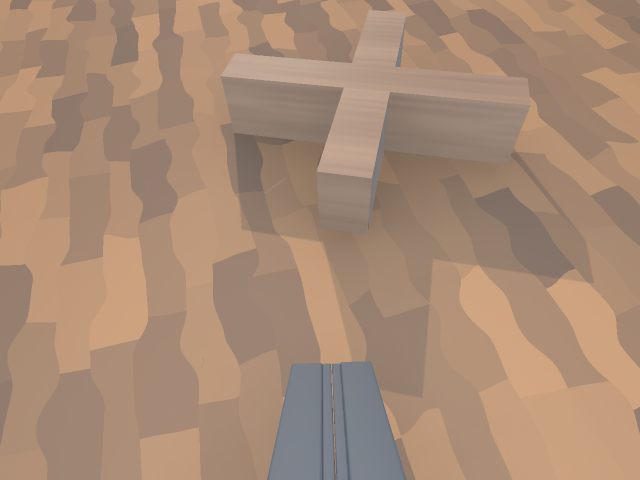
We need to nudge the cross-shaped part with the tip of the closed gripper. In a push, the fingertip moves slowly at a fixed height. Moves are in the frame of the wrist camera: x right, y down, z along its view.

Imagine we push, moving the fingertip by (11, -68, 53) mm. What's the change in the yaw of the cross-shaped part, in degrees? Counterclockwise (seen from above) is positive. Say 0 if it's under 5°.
0
